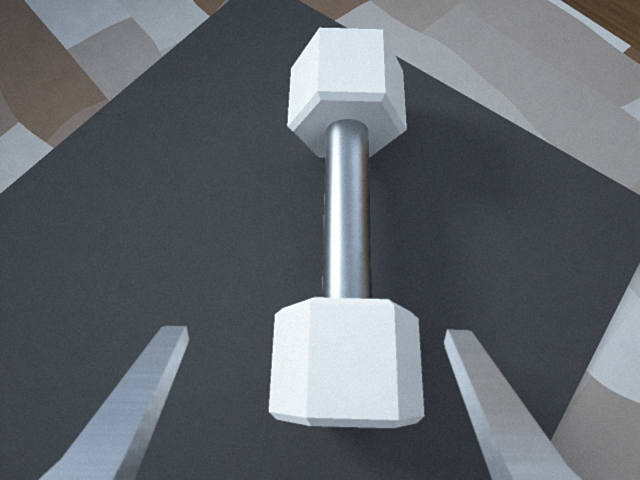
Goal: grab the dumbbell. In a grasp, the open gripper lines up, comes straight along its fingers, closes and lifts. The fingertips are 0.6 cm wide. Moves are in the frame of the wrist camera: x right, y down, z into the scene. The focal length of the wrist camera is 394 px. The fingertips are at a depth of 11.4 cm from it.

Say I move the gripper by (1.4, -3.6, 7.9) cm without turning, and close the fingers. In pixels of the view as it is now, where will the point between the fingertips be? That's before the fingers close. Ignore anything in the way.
(346, 221)

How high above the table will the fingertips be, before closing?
3.7 cm

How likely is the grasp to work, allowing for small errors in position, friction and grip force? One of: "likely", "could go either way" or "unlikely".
unlikely
